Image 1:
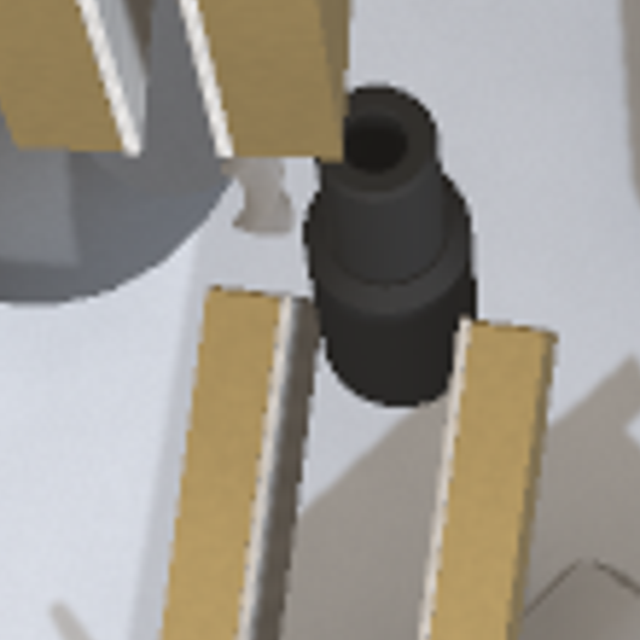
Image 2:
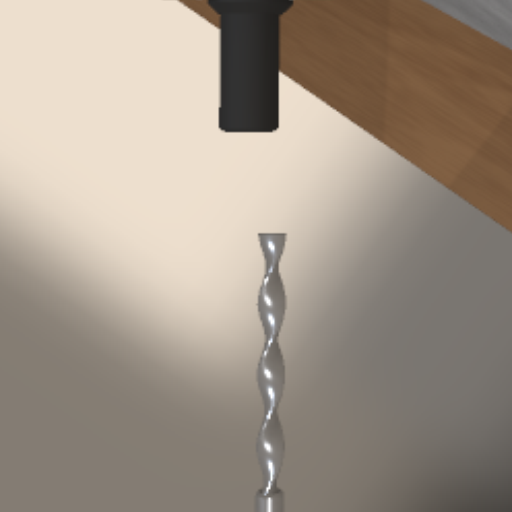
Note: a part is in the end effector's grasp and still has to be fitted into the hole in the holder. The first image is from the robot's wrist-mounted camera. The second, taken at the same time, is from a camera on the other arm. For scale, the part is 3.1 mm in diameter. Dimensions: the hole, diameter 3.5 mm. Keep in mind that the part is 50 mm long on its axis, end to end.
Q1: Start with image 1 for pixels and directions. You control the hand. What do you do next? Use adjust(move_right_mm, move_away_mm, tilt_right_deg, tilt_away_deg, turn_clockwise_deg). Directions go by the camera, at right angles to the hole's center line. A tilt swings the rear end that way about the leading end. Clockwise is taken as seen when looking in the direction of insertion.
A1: adjust(6.5, 7.6, 0, 0, 0)
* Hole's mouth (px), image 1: (375, 140)
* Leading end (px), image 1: (264, 223)
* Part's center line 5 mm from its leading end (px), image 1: (257, 189)
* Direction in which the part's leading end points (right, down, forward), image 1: [0.01, 0.34, 0.94]
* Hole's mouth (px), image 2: (248, 131)
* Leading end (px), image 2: (272, 233)
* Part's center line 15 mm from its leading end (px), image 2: (271, 372)
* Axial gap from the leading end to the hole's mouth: 10.7 mm
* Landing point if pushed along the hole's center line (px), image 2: (273, 135)
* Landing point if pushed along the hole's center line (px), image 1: (280, 291)

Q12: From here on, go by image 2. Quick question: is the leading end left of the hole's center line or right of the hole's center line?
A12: Right
